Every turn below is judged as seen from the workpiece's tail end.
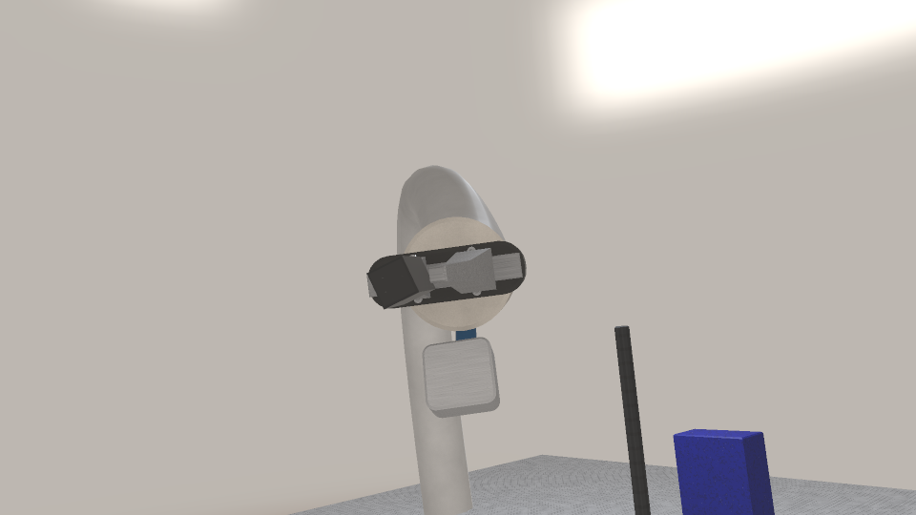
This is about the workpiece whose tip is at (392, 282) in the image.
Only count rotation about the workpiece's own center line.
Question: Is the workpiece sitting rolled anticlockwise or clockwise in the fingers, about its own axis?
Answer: clockwise
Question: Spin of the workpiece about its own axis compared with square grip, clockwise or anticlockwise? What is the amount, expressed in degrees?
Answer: 18° clockwise
